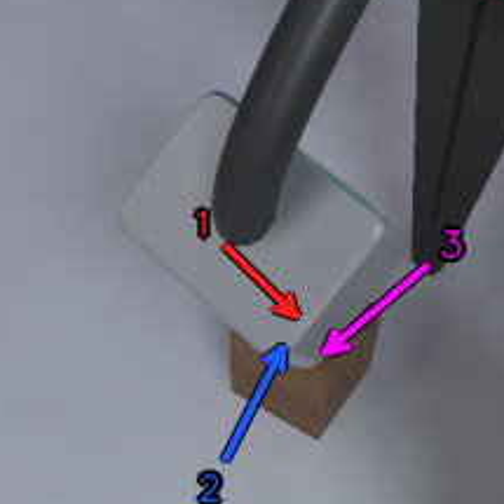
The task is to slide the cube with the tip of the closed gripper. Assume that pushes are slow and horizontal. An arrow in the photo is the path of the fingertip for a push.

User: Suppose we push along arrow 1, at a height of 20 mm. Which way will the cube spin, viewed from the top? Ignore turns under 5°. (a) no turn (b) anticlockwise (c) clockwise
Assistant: c
